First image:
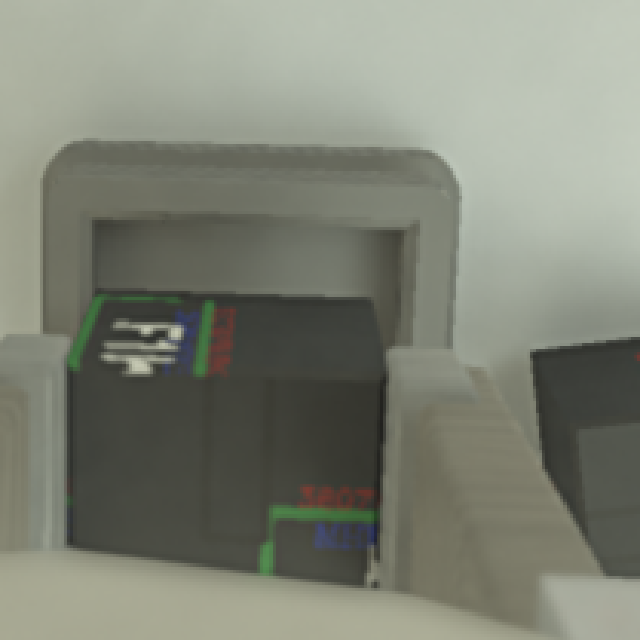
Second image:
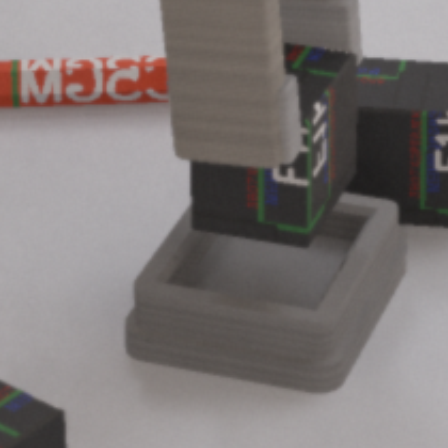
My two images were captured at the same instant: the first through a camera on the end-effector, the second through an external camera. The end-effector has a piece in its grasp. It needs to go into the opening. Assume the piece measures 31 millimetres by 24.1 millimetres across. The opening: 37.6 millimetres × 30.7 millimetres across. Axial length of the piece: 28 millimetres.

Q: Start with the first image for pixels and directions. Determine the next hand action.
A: It's lined up and straight, so push it straight in.
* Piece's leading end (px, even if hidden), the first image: [230, 392]
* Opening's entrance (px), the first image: [243, 349]
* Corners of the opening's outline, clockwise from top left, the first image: [90, 221], [406, 231], [393, 475], [89, 461]
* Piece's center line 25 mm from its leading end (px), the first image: [223, 473]
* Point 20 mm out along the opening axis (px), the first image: [239, 404]
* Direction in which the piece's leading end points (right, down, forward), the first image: [0.08, -0.22, 0.97]
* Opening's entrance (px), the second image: [269, 244]
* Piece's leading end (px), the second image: [275, 202]
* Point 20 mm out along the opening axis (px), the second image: [268, 157]
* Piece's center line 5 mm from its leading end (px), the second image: [275, 180]
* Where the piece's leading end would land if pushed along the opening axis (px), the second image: [275, 248]
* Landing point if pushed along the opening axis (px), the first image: [233, 363]
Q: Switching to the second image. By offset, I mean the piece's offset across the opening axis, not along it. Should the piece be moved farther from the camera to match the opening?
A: Yes
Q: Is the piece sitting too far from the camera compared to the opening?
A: No
